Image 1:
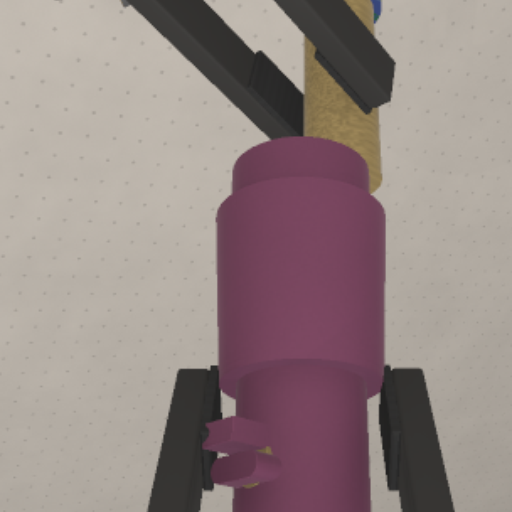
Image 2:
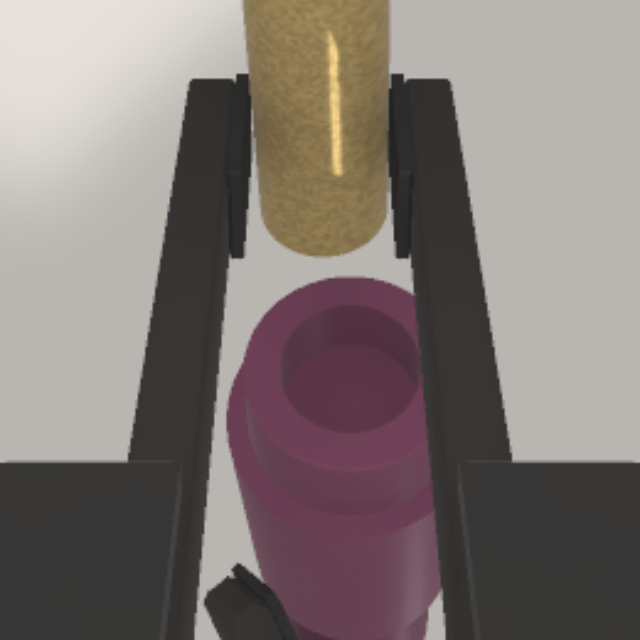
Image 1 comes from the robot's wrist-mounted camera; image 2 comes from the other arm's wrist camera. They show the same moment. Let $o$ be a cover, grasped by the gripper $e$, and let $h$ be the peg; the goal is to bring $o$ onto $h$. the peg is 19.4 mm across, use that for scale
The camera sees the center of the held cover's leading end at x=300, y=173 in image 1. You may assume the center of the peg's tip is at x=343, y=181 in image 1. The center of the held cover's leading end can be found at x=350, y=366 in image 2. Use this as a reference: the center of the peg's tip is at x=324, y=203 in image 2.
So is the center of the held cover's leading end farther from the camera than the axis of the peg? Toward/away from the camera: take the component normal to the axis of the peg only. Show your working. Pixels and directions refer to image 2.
Image 2: leading end at x=350, y=366, peg at x=324, y=203
Image 1: leading end at x=300, y=173, peg at x=343, y=181
Let g be the gap along the axis, d the offset away from image 2's camera, and s the offset to the right in image 2
s ≈ 3.1 mm
In image 2 it looks 22.7 mm out along the axis: 0.62 g - 0.78 d + 0.01 s = 22.7
In image 1 it looks -2.0 mm out along the axis: 0.86 g + 0.43 d - 0.29 s = -2.0
Solving: g = 9.5 mm, d = -21.5 mm
=> no
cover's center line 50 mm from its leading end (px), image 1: x=301, y=387
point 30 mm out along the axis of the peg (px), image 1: x=346, y=291
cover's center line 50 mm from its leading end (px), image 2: x=353, y=535
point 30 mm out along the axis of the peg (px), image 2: x=328, y=320
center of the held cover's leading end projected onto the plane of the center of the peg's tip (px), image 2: x=349, y=327
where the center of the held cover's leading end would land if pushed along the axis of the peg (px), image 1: x=300, y=138
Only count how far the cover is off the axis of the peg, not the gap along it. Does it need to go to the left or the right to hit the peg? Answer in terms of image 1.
right
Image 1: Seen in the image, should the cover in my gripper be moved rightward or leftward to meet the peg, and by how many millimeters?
Rightward, 10.0 mm
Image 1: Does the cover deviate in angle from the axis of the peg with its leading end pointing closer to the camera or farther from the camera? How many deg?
0°
